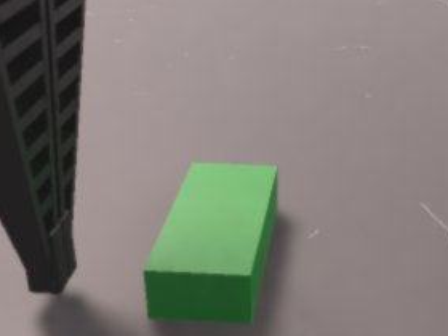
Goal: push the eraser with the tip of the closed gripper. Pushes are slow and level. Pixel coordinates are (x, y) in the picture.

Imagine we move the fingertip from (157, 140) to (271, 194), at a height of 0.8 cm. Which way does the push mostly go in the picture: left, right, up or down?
right

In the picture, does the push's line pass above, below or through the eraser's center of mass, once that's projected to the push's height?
Above it

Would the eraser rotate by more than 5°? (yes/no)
yes
